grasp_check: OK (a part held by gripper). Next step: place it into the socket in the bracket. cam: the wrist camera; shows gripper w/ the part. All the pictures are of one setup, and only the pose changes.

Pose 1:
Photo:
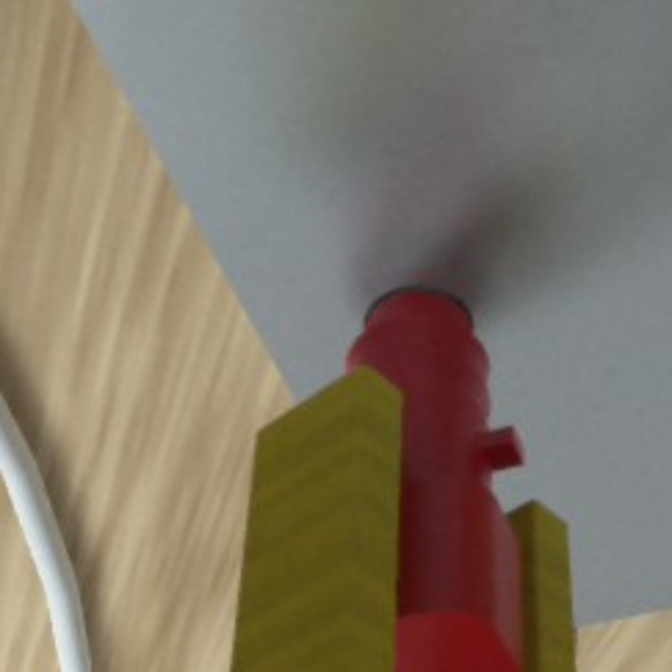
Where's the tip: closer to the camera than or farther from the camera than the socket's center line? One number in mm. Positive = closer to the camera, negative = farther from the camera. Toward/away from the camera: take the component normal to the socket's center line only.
0.0
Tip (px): [418, 327]
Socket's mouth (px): [418, 326]
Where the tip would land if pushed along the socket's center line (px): [418, 326]

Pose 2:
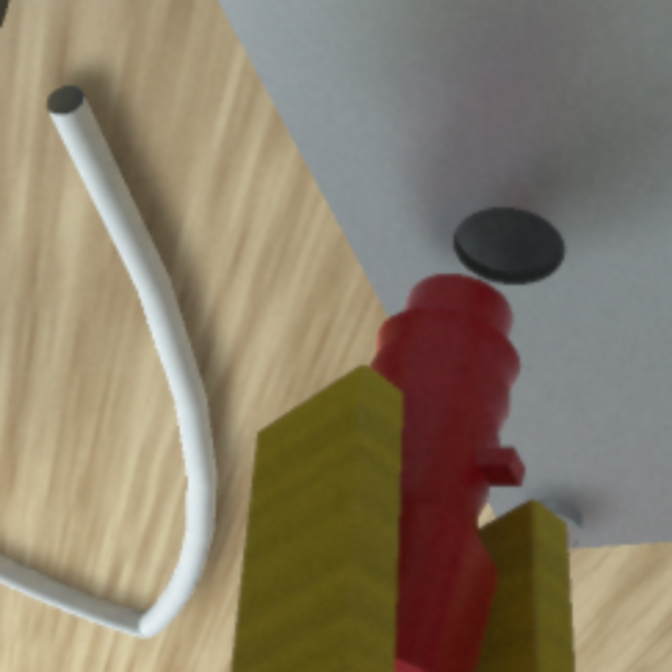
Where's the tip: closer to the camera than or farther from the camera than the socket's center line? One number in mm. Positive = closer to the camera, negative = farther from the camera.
-3.3
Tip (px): [461, 306]
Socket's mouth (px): [508, 247]
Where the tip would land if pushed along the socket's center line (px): [468, 267]

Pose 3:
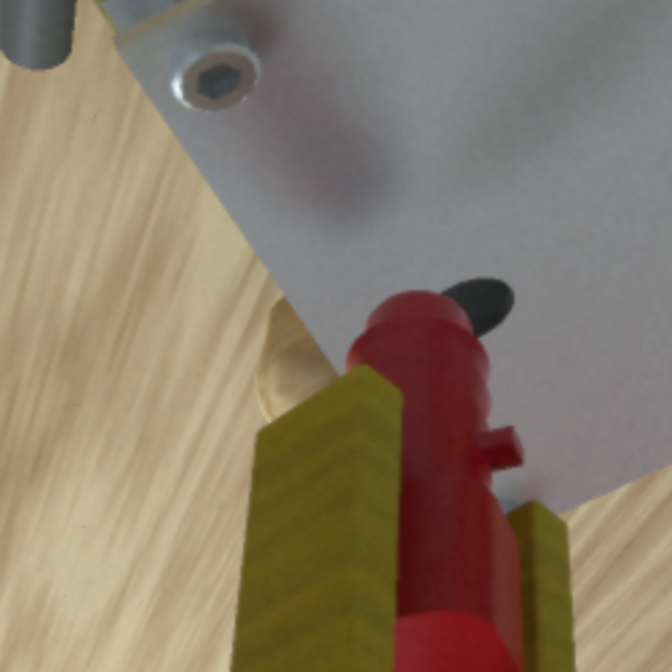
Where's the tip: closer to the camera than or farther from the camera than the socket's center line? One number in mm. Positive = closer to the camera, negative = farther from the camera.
+12.0
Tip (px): [418, 327]
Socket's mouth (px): [466, 311]
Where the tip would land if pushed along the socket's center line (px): [390, 260]

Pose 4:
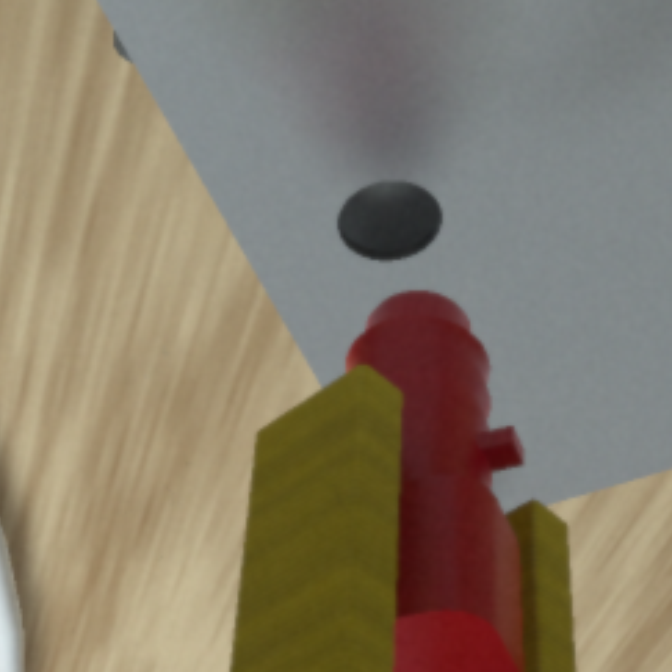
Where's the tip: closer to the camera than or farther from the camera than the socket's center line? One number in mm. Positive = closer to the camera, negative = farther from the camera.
-1.8
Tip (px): [418, 327]
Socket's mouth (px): [389, 221]
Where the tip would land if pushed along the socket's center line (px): [406, 234]

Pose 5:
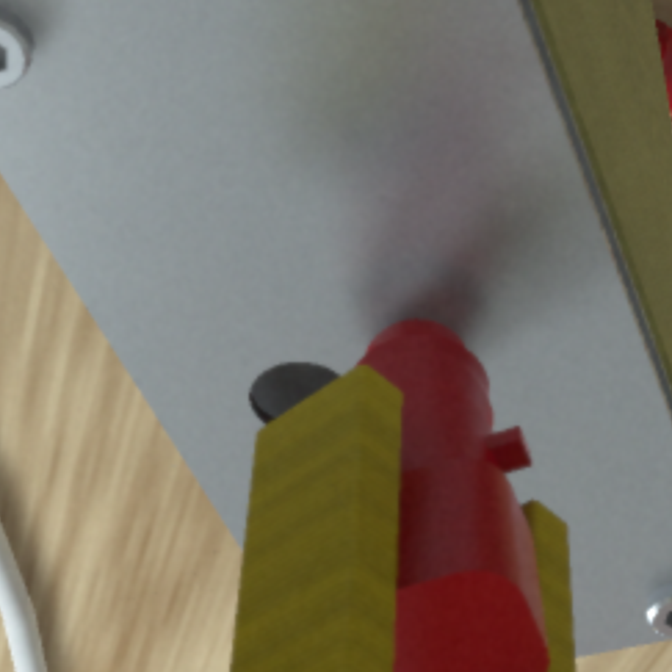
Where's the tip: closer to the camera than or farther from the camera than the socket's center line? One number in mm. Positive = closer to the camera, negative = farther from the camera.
+6.6
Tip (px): [416, 360]
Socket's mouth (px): [301, 399]
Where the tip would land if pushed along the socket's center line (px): [416, 353]

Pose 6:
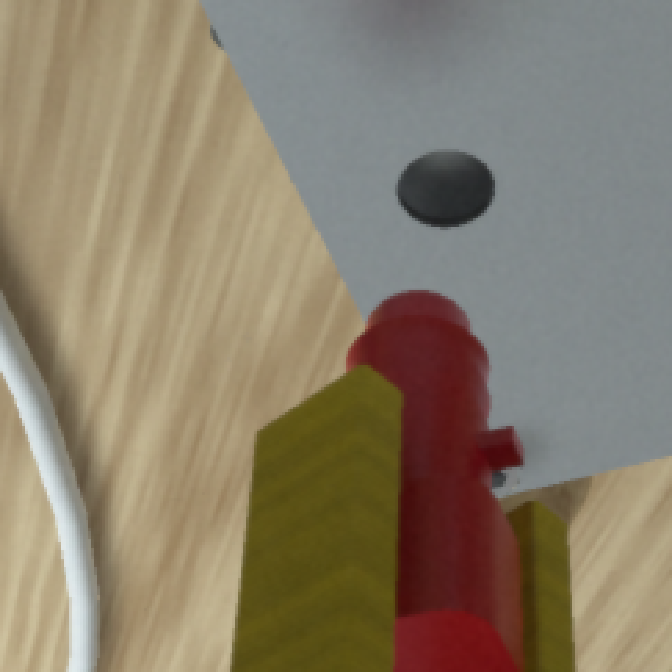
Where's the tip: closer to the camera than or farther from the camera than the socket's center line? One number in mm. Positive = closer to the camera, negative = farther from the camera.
+3.3
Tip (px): [418, 327]
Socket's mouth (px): [446, 189]
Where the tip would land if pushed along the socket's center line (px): [414, 163]

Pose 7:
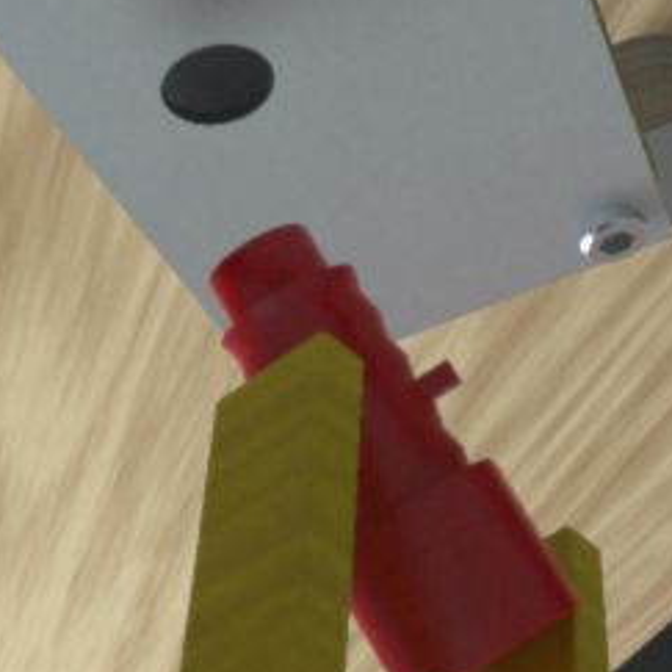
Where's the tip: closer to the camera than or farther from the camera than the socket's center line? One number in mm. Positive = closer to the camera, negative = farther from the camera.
-3.8
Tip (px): [256, 254]
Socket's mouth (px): [217, 85]
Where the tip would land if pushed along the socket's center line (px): [226, 115]
